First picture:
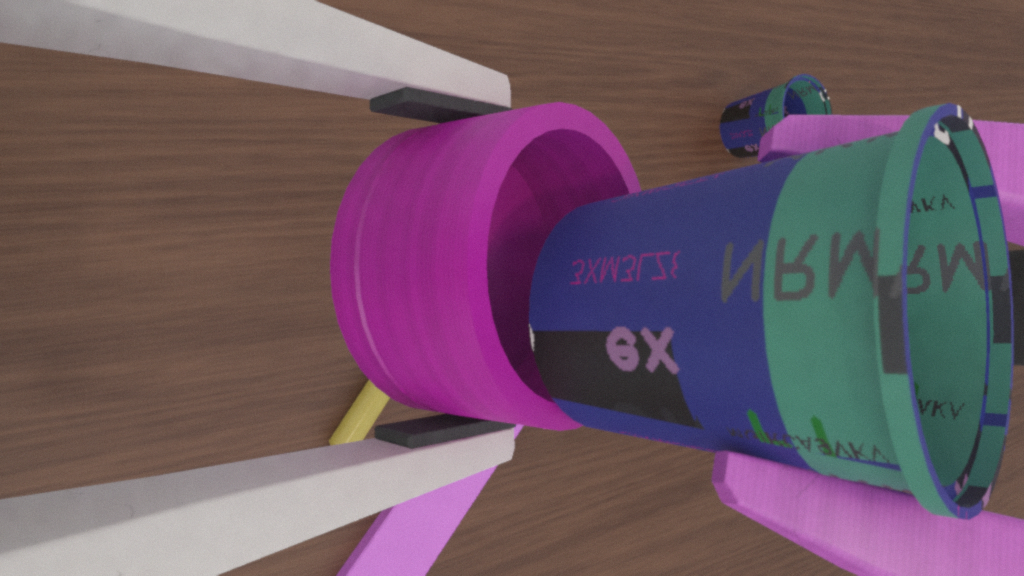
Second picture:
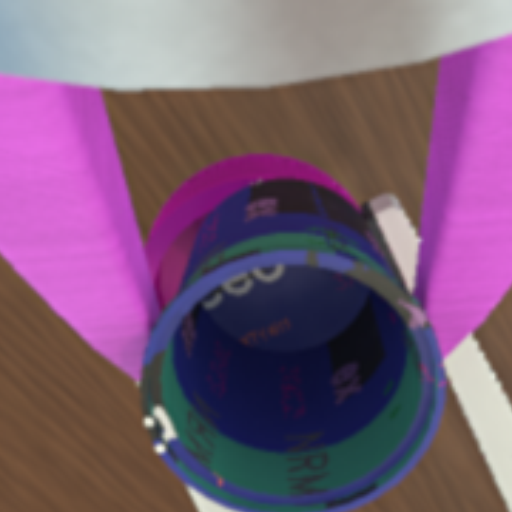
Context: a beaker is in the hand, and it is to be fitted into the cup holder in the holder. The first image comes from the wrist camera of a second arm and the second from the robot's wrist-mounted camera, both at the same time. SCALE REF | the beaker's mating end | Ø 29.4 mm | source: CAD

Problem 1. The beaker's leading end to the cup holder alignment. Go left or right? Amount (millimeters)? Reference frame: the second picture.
left, 4.0 mm
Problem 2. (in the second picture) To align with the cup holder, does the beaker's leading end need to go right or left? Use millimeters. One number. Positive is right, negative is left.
-4.0
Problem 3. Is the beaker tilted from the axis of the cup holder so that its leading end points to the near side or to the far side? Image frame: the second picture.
near side
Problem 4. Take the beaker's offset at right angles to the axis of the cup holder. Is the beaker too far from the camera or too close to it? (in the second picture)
Too close to the camera, by 6.5 mm.
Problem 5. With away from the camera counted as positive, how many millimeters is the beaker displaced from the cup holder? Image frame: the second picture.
-6.5 mm
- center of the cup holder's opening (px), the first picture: [575, 267]
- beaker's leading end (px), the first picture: [606, 315]
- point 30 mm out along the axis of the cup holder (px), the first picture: [820, 263]
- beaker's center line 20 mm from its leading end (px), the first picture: [749, 312]
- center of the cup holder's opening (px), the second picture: [260, 307]
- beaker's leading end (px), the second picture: [284, 269]
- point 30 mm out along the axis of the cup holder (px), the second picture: [260, 373]
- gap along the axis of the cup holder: 1.8 mm
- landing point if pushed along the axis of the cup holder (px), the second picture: [284, 266]
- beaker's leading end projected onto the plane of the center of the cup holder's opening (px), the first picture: [594, 314]
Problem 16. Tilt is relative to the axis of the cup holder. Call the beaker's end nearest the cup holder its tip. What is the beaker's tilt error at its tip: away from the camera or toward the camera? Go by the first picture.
The tip is off by 5.9° away from the camera.
